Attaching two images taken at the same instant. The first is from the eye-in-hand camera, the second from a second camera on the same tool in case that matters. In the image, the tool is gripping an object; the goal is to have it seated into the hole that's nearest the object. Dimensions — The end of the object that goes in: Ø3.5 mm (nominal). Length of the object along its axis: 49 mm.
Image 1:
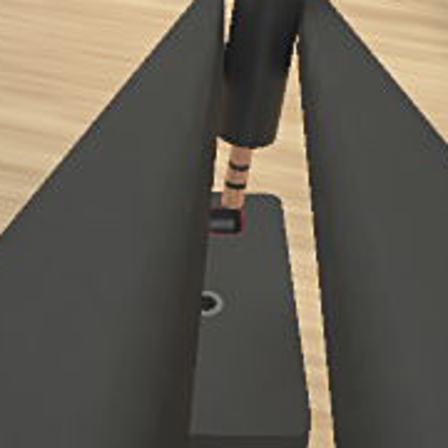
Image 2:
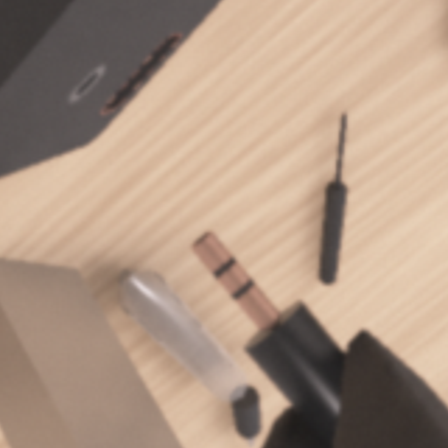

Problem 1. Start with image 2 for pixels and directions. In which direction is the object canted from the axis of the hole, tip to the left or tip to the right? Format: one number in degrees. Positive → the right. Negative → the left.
5

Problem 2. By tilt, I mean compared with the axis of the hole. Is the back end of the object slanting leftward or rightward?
It slants leftward.

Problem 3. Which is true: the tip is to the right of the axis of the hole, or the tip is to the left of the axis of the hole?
Left
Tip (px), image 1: (231, 204)
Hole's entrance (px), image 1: (205, 303)
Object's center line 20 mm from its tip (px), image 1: (251, 96)
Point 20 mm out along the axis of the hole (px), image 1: (212, 206)
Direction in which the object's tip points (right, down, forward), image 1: [-0.16, 0.90, 0.41]
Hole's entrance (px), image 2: (86, 84)
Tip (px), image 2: (199, 237)
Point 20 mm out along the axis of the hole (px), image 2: (210, 210)
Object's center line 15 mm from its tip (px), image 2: (277, 330)
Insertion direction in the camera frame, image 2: [-0.68, -0.69, -0.25]
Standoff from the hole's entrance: 0.021 m
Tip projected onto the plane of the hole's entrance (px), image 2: (67, 103)
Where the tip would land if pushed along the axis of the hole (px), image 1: (223, 307)
